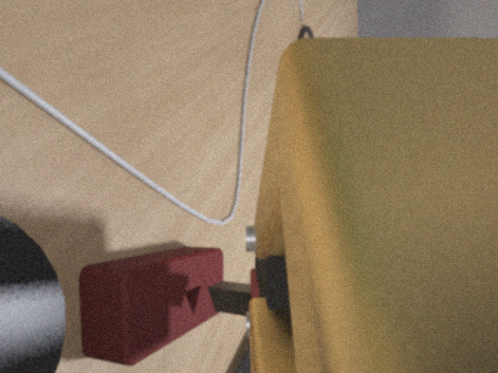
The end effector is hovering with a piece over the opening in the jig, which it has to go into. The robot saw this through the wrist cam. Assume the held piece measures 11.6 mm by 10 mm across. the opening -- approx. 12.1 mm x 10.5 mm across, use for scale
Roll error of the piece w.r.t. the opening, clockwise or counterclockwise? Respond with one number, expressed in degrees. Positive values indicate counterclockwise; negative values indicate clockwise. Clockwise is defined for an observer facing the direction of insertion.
0
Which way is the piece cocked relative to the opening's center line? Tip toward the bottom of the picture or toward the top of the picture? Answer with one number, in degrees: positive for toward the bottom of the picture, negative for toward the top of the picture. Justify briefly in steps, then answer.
Tip at (215, 293)
10 mm back along its center line: (241, 296)
If it were straight, that would be at (241, 295)
The difference has a component of 1.1 px toward the bottom of the picture
At about 2.96 px/mm, that's 1.1 / 2.96 = 0.4 mm
Its back end leans asin(0.4 / 10) = 2° that way, so its tip points toward the top of the picture
=> -2
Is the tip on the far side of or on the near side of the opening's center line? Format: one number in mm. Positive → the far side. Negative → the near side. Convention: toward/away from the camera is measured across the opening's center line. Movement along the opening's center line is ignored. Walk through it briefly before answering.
Tip at (215, 293), opening at (193, 297)
Gap along the axis ≈ 10.7 mm
Pushed straight in, it lands at (189, 290)
Its miss has a component of 4.9 px to the near side
Scale that way ≈ 1.39 px/mm
Offset = 4.9 / 1.39 = 3.5 mm
=> -3.5
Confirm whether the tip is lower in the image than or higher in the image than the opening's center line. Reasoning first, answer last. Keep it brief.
Tip at (215, 293), opening at (193, 297)
Gap along the axis ≈ 10.7 mm
Pushed straight in, it lands at (189, 290)
Its miss has a component of 6.5 px toward the top of the picture
Scale that way ≈ 2.75 px/mm
Offset = 6.5 / 2.75 = 2.4 mm
=> Higher
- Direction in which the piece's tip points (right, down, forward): [-0.92, -0.07, 0.39]
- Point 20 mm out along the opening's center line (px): (242, 302)
